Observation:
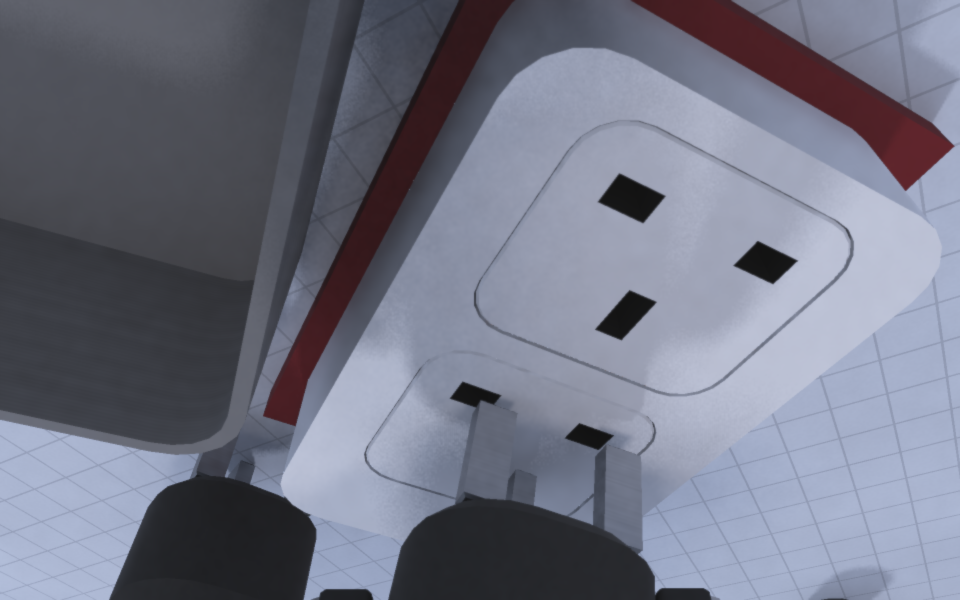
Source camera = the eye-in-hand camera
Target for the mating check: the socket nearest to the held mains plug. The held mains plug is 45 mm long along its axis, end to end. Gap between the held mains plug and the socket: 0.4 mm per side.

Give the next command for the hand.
Tilt the held mains plug's rear end 8° right, pivoting on its leading end. Roll it 7° clockwise, as seen from its rear end. Move the held mains plug 4.8 mm left. Then guide it straight in.
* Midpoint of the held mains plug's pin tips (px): [534, 460]
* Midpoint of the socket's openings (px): [506, 447]
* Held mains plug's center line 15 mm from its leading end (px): [525, 541]
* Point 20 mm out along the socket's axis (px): [508, 554]
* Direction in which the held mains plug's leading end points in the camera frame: [0.15, -0.69, 0.71]
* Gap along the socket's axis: 2.7 mm
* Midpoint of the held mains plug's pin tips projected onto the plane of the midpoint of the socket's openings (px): [533, 448]
